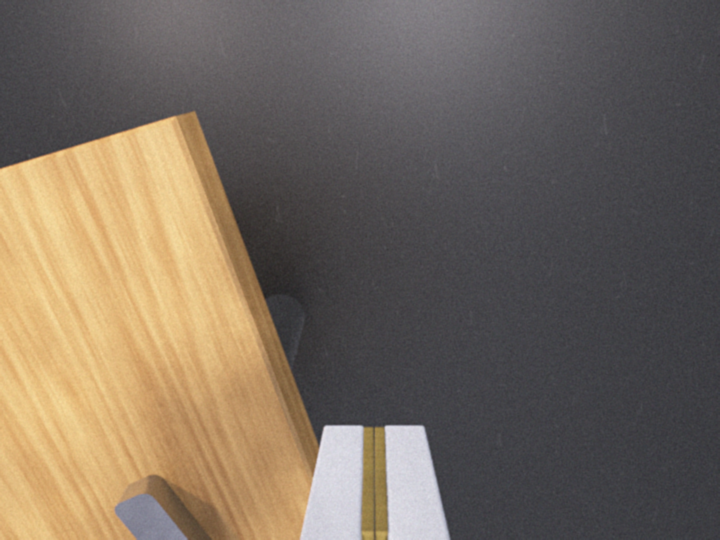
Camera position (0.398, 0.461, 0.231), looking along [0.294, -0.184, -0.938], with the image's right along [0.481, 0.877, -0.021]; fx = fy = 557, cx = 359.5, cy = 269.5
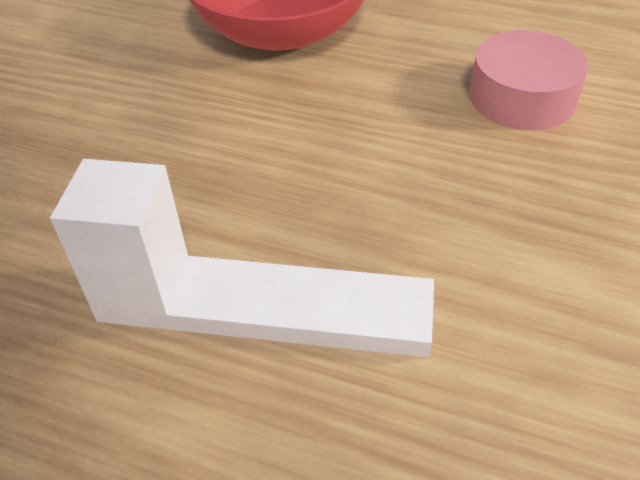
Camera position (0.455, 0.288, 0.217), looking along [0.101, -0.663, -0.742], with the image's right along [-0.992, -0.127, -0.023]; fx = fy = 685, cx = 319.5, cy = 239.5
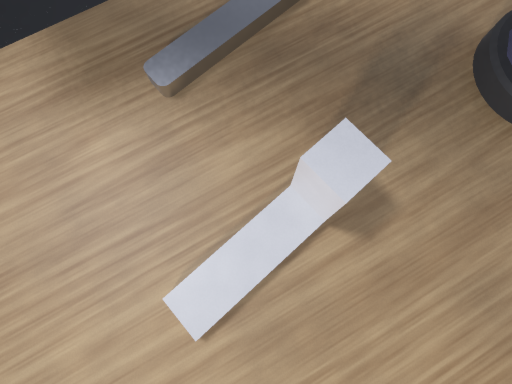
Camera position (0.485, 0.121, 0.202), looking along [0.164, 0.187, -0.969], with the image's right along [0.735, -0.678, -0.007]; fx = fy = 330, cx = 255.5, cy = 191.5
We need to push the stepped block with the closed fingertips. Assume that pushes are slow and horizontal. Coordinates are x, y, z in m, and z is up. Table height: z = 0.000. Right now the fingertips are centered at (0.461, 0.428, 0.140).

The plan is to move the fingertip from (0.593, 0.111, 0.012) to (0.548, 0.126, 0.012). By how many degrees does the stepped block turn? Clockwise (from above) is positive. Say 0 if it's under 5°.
0
